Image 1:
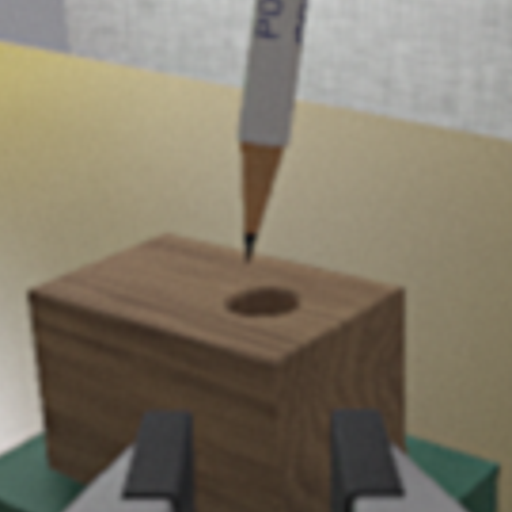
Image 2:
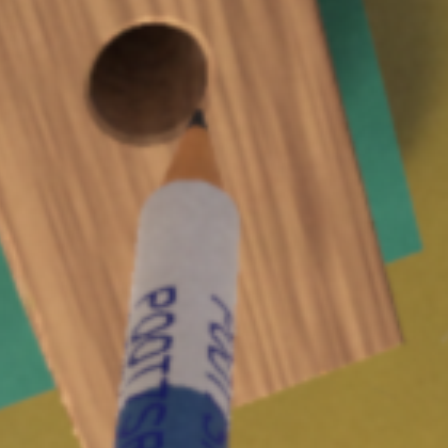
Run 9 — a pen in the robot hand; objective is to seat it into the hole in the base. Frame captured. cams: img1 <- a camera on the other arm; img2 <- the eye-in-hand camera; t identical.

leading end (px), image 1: [247, 262]
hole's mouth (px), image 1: [264, 301]
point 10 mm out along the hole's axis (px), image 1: [261, 250]
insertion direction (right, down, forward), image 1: [0.05, 0.94, 0.33]
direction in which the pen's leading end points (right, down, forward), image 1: [-0.13, 0.99, 0.08]
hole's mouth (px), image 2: [150, 82]
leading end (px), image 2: [198, 113]
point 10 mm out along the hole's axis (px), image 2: [173, 120]
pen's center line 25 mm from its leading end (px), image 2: [187, 244]
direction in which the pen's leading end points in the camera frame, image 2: [0.08, -0.60, 0.79]
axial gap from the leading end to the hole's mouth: 0.0084 m
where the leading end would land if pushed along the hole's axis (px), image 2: [178, 81]
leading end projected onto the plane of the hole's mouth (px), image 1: [249, 305]

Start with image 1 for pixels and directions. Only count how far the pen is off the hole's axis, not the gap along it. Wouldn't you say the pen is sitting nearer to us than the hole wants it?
Yes

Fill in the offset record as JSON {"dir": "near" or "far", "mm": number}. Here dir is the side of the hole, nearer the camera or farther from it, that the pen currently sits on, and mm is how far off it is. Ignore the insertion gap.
{"dir": "near", "mm": 1.6}

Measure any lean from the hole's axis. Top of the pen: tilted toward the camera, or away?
Away

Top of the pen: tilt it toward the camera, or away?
Toward

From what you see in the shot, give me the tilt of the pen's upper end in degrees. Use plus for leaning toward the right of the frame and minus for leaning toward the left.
11°
